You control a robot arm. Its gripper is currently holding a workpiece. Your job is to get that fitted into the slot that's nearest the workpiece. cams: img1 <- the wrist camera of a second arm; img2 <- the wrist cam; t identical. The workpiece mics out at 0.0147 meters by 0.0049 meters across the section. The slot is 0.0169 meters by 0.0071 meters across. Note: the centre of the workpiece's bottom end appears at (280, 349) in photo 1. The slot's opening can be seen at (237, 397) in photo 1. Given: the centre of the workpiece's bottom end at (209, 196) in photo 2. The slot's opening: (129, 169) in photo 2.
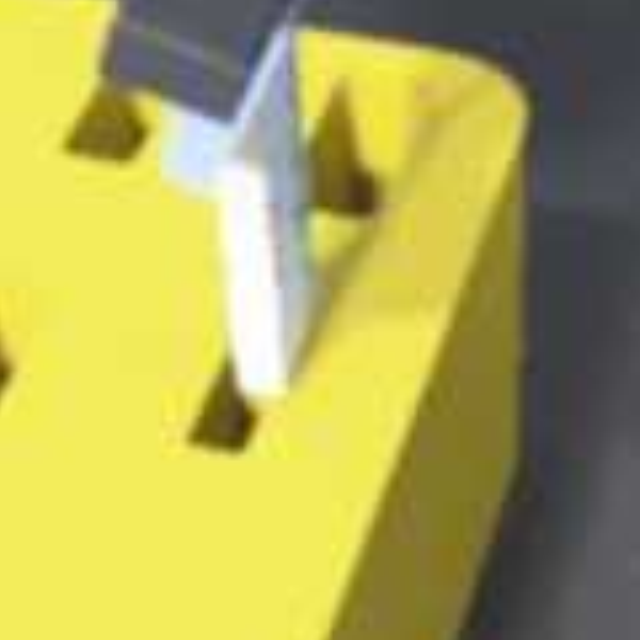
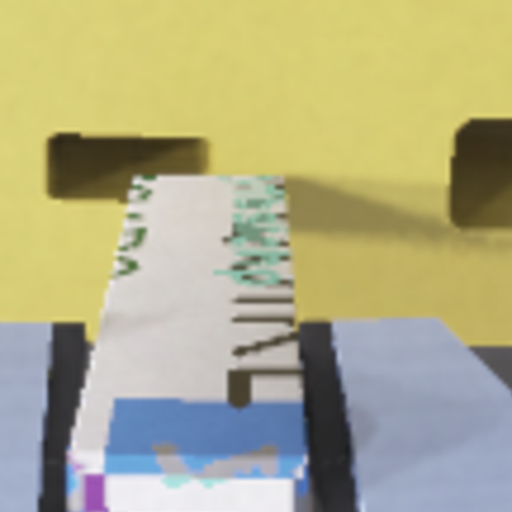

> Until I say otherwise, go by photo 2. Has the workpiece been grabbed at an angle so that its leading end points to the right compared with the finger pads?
Yes
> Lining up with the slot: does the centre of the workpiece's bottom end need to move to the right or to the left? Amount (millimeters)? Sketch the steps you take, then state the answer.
Leading end at (209, 196), slot at (129, 169)
Gap along the axis ≈ 0.6 mm
Pushed straight in, it lands at (209, 194)
Its miss has a component of 78.5 px to the right
Scale that way ≈ 10.07 px/mm
Offset = 78.5 / 10.07 = 7.8 mm
Answer: 7.8 mm left
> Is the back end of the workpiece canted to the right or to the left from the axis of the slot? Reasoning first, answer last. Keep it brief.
Leading end at (209, 196)
50 mm back along its center line: (193, 417)
If it were straight, that would be at (236, 420)
The difference has a component of 42.9 px to the left
At about 14.72 px/mm, that's 42.9 / 14.72 = 2.9 mm
Its back end leans asin(2.9 / 50) = 3° that way, so its leading end points to the right
Answer: Left
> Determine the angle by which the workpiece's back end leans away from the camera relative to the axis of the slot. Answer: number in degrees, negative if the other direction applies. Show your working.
Leading end at (209, 196)
50 mm back along its center line: (193, 417)
If it were straight, that would be at (236, 420)
The difference has a component of 4.2 px nearer to the camera
At about 12.73 px/mm, that's 4.2 / 12.73 = 0.3 mm
Its back end leans asin(0.3 / 50) = 0° that way
Answer: 0
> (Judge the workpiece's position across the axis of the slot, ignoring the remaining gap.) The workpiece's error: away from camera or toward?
Away from the camera.
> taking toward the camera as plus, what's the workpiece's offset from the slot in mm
-3.0 mm
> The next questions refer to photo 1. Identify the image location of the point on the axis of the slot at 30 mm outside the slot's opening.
(221, 187)
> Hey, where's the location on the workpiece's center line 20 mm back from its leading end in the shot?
(268, 220)
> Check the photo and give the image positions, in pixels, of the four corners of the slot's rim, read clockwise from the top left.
(231, 341), (291, 352), (244, 457), (181, 445)
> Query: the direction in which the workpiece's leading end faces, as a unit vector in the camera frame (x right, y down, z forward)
[-0.02, 0.71, 0.71]
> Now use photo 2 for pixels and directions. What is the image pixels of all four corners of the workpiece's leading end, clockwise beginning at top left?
(139, 175), (280, 177), (279, 216), (139, 214)
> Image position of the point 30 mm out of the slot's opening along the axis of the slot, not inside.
(124, 278)
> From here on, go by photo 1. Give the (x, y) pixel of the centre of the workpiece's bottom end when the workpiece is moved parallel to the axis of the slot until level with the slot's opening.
(280, 353)
